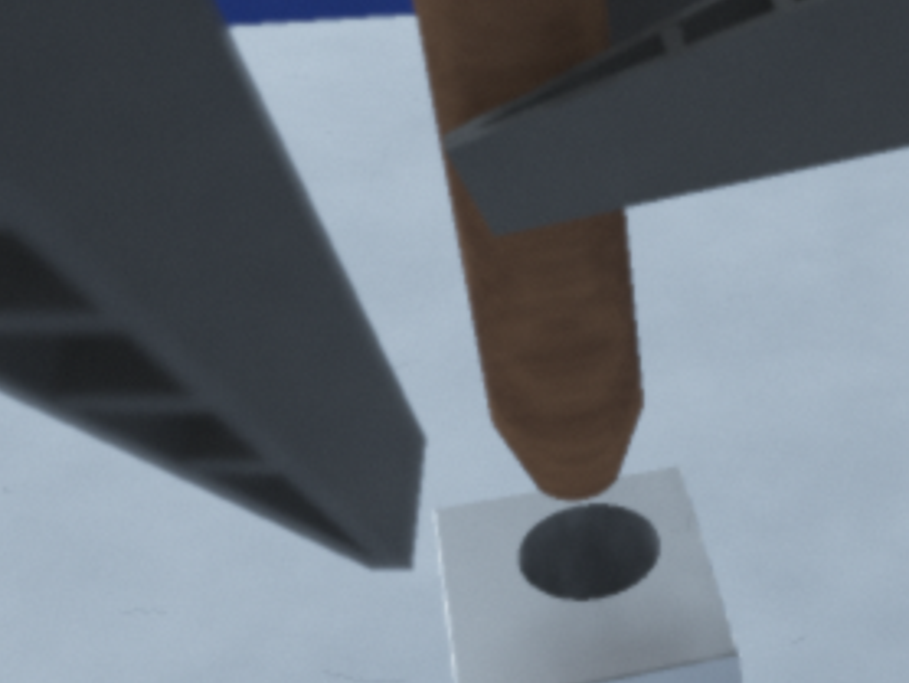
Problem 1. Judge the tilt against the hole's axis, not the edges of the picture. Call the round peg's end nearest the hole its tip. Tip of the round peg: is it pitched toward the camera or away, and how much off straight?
Away, 3°
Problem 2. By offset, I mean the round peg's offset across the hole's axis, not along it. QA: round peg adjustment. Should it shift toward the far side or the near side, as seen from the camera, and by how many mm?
Far side, 3.3 mm
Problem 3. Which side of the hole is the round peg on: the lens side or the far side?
the lens side
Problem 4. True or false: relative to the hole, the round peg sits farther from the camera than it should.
False
